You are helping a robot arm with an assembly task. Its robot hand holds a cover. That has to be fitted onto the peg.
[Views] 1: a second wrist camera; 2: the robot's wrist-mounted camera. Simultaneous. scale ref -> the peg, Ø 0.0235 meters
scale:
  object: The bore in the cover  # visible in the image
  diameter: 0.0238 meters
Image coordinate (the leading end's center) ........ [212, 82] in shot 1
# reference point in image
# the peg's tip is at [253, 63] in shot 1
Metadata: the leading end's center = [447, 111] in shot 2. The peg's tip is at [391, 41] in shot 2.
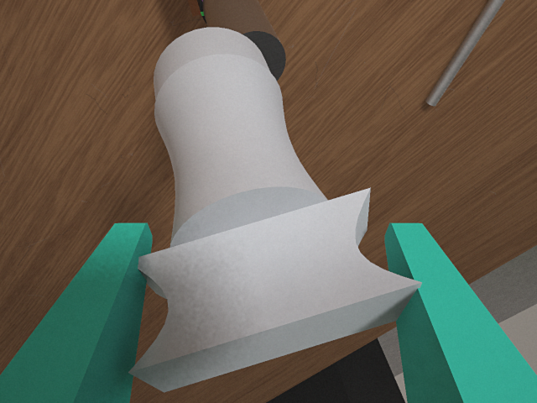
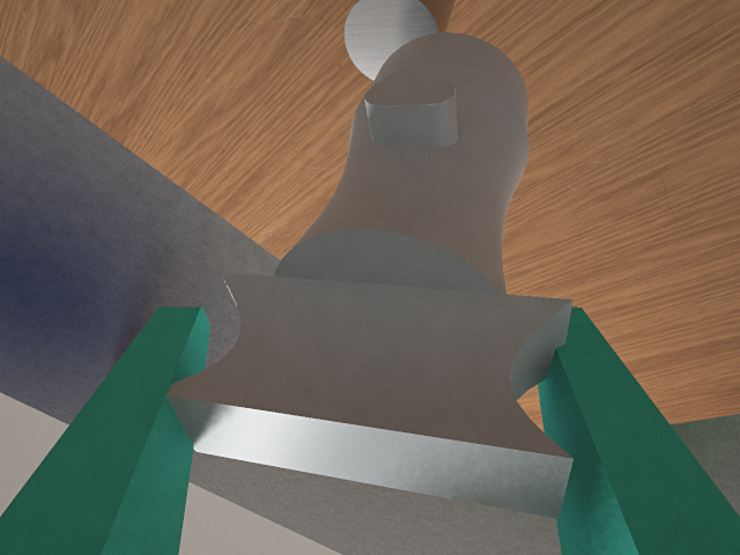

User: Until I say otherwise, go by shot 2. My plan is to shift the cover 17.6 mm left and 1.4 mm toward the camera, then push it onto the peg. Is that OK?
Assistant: No. Tilt the cover's back end 2.6° away from the camera, pivoting on its leading end. Then make that move, and push it straight on.
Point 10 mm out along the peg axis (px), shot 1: [260, 78]
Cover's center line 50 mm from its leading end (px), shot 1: [245, 205]
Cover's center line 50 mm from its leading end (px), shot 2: [402, 269]
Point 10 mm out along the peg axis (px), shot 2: [382, 62]
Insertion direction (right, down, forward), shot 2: [0.24, -0.75, 0.62]
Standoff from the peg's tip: 17.3 mm
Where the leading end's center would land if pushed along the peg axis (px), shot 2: [458, 71]
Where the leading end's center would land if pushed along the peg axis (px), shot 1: [205, 55]
